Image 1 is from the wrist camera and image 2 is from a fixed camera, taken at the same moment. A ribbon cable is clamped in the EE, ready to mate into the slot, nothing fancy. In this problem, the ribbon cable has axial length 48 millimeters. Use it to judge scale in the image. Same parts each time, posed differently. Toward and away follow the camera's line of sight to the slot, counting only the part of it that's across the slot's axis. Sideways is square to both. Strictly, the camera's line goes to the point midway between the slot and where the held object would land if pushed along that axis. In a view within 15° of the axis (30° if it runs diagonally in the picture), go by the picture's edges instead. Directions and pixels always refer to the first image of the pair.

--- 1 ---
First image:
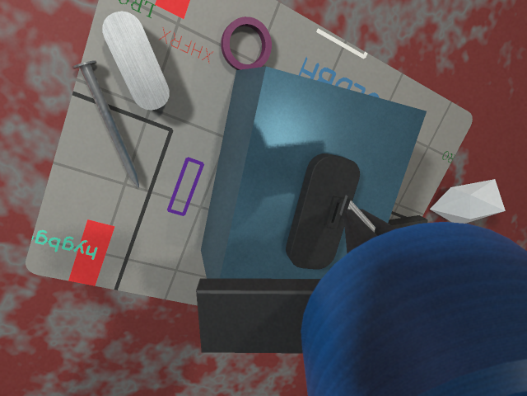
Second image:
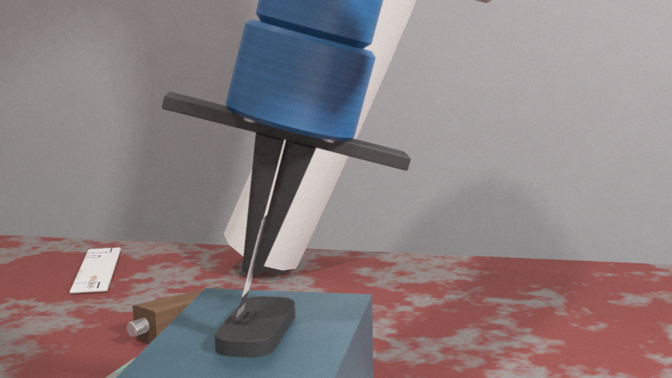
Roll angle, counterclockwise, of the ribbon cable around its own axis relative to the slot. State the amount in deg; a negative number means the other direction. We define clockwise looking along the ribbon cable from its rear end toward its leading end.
-1
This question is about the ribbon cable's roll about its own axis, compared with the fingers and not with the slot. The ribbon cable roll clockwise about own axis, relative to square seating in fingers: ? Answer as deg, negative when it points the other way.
14
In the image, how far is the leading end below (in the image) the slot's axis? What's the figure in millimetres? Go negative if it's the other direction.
-5.5
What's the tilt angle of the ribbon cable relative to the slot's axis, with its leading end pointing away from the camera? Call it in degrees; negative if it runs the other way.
16
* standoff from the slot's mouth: 2.6 mm

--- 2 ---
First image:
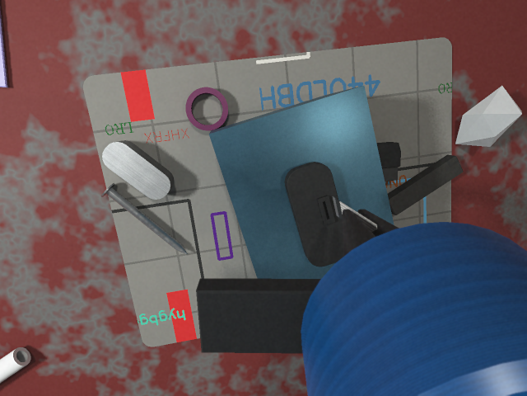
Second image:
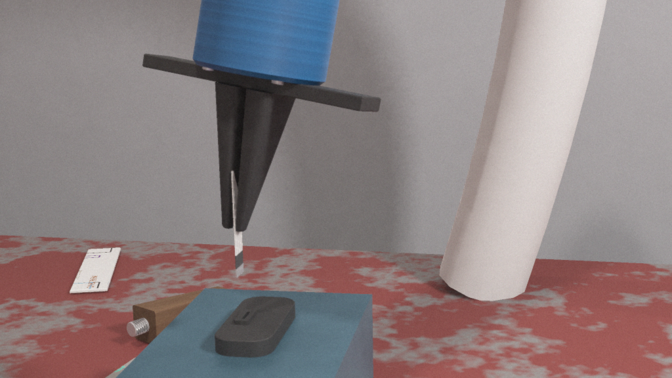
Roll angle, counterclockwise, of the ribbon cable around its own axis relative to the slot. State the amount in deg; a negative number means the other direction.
-2
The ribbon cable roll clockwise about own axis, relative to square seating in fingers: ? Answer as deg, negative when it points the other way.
-14
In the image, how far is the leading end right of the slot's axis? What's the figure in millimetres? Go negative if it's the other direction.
-3.0
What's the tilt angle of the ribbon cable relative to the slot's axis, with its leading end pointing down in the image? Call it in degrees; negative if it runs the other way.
0
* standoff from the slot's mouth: 21.7 mm

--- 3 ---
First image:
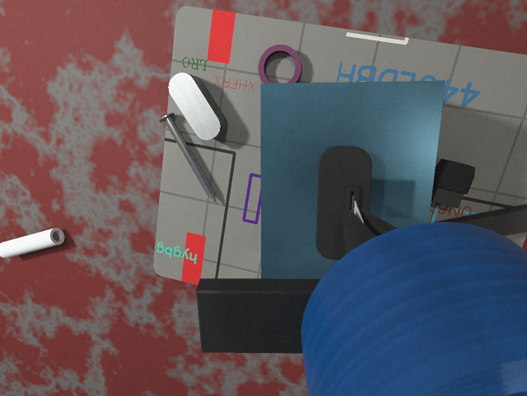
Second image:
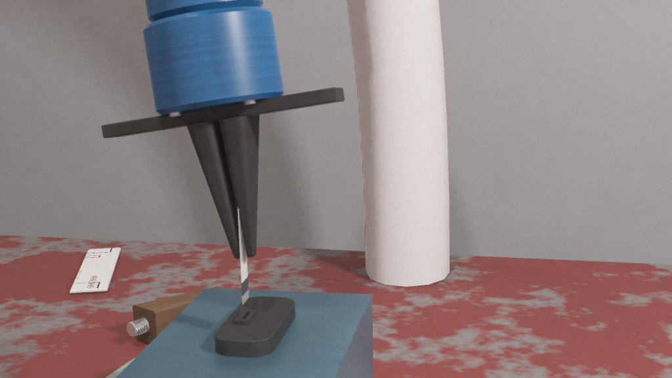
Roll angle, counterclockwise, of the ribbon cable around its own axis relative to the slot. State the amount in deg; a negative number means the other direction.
0
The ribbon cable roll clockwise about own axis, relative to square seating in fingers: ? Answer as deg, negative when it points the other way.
0
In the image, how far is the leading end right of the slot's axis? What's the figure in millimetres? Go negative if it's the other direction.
-0.2
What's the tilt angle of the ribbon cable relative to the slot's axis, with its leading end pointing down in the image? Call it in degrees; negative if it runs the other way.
0
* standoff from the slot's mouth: 6.7 mm

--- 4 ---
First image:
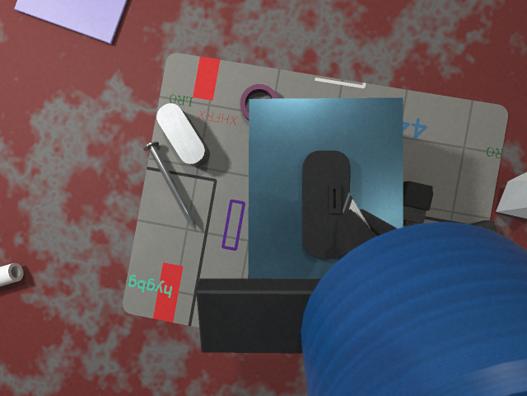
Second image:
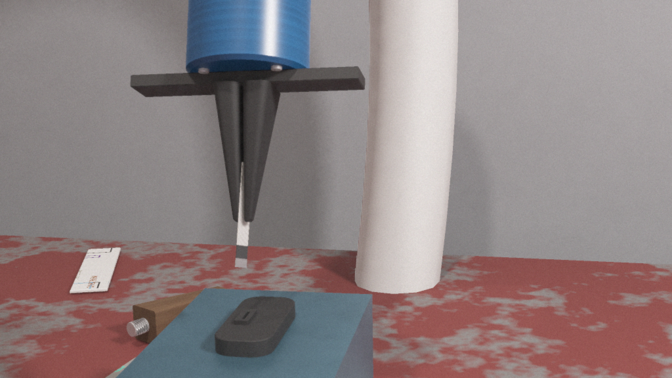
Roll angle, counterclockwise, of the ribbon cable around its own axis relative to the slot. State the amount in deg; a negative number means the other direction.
-14
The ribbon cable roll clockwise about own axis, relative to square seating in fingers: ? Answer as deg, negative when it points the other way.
14
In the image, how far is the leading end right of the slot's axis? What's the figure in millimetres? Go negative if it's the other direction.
1.8
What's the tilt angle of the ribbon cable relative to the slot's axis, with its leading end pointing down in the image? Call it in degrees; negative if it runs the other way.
-19
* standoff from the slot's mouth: 21.9 mm
